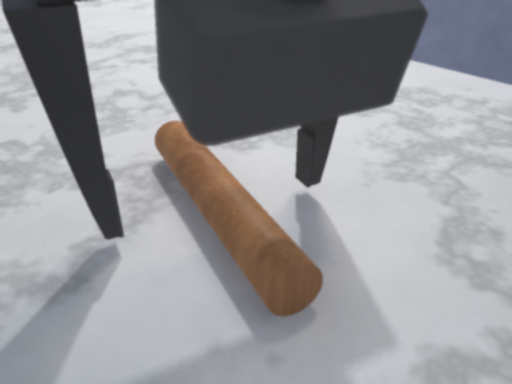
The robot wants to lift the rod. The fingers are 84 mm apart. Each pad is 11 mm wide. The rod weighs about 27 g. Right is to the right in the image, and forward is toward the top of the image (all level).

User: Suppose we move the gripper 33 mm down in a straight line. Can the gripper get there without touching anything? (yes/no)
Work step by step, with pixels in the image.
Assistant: Path of the gripper's tip: (218, 204) to (221, 263)
Height above the table: 6 mm to -27 mm
After 7 mm, a finger hits the table at (122, 251).
Answer: no
